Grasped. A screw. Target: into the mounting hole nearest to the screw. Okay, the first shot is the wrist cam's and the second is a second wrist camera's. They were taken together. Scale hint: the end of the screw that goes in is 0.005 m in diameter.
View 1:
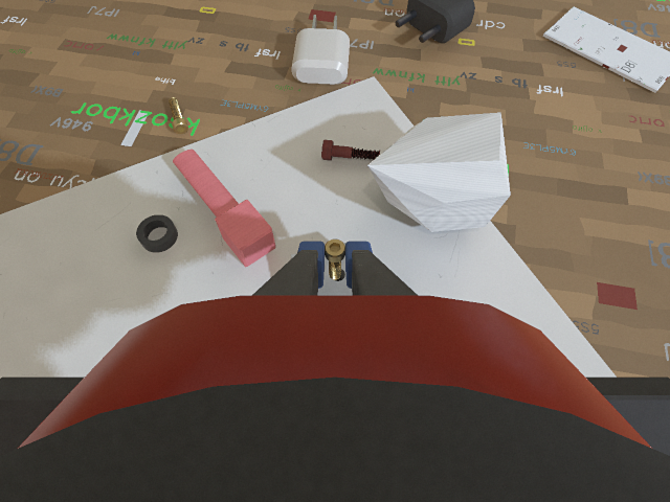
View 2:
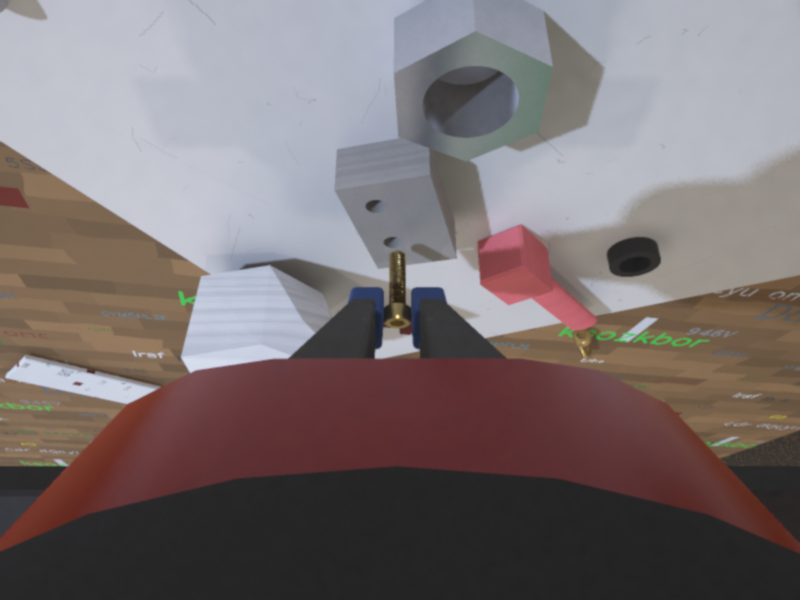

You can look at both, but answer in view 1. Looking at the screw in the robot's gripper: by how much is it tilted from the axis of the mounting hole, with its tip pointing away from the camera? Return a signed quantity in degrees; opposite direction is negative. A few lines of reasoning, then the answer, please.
Tip at [334, 274]
20 mm back along its center line: [334, 250]
If it were straight, that would be at [334, 250]
The difference has a component of 0.0 px away from the camera
At about 2.41 px/mm, that's 0.0 / 2.41 = 0.0 mm
Its back end leans asin(0.0 / 20) = 0° that way
=> 0
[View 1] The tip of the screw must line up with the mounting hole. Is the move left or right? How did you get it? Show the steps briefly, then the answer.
Tip at [334, 274], mounting hole at [337, 274]
Gap along the axis ≈ 6.2 mm
Pushed straight in, it lands at [334, 281]
Its miss has a component of 2.9 px left
Scale that way ≈ 2.41 px/mm
Offset = 2.9 / 2.41 = 1.2 mm
=> right
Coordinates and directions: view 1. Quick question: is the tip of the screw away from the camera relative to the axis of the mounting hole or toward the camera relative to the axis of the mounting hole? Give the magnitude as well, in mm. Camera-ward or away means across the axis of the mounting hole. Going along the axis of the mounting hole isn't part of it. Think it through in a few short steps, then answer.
View 1: tip at [334, 274], mounting hole at [337, 274]
View 2: tip at [397, 254], mounting hole at [393, 242]
Let g be the gap along the axis, d the offset away from view 1's camera, and s the offset to the right in view 1
s ≈ -1.2 mm
In view 1 it looks -0.1 mm out along the axis: 0.43 g + 0.9 d + 0.01 s = -0.1
In view 2 it looks 3.5 mm out along the axis: 0.84 g + 0.55 d = 3.5
Solving: g = 6.2 mm, d = -3.0 mm
=> toward, 3.0 mm
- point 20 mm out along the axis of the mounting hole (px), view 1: [338, 251]
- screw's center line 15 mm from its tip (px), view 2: [397, 299]
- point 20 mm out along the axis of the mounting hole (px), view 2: [393, 300]
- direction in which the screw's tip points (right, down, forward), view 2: [0.00, -0.89, 0.46]
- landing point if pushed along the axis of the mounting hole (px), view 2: [397, 236]
